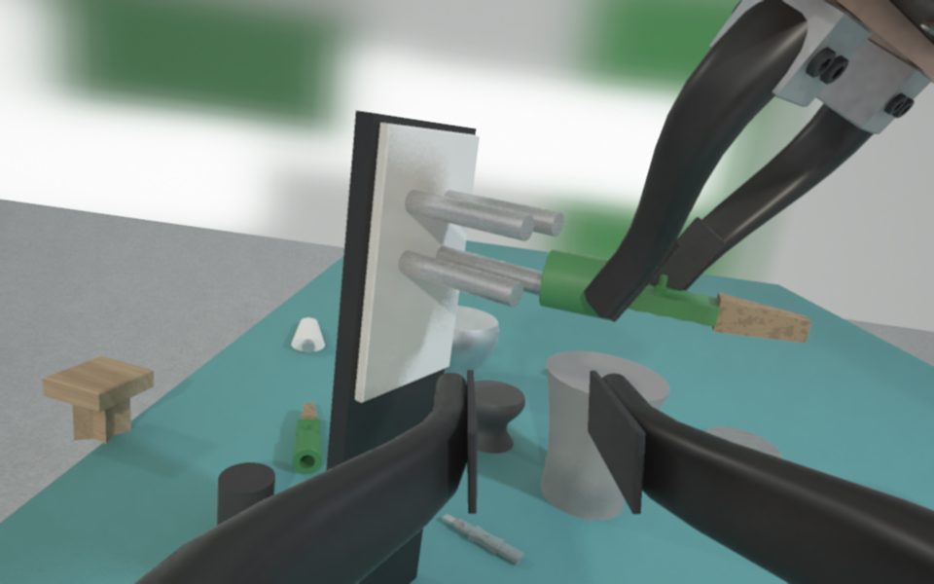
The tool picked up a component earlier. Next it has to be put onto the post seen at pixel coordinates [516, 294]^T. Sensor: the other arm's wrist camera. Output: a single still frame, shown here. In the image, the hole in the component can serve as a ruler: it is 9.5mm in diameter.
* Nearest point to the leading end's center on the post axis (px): (543, 303)
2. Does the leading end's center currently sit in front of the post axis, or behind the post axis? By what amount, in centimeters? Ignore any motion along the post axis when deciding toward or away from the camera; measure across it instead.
In front, 0.36 cm
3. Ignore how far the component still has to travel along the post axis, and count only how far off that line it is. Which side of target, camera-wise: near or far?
Near.
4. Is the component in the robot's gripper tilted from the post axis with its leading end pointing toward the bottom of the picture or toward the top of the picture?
Down
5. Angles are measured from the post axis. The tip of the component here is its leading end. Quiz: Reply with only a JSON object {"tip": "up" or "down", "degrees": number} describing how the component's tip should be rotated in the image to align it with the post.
{"tip": "up", "degrees": 4.3}
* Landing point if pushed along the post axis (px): (518, 270)
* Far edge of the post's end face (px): (522, 296)
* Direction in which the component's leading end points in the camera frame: [-0.94, -0.20, 0.28]
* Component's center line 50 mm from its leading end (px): (712, 310)
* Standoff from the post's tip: 1.02 cm
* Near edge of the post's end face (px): (510, 293)
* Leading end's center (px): (546, 277)
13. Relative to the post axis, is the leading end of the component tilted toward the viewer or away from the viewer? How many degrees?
Toward, 15.4 deg
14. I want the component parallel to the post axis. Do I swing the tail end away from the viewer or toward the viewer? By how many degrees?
Toward, 15.4 deg
